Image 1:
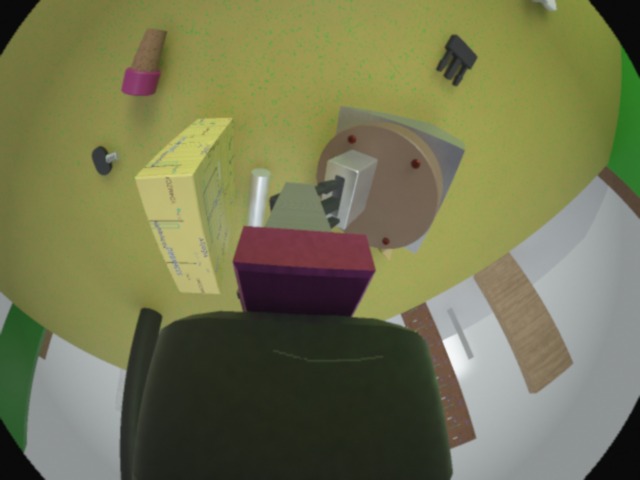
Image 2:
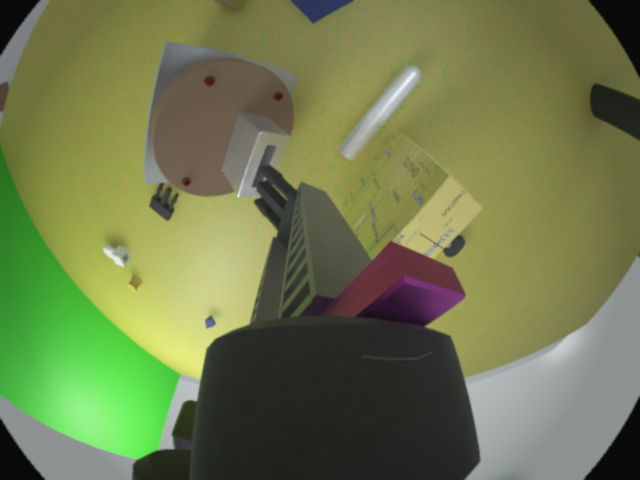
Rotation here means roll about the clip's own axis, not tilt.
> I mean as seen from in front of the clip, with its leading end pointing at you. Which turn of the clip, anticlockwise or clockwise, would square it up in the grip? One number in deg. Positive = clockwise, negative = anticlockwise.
-11.9
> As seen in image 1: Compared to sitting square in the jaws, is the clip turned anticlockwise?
yes
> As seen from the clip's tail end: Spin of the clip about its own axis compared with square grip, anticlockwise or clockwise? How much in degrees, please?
anticlockwise, 11.9°
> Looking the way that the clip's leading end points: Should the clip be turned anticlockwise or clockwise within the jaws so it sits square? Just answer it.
clockwise
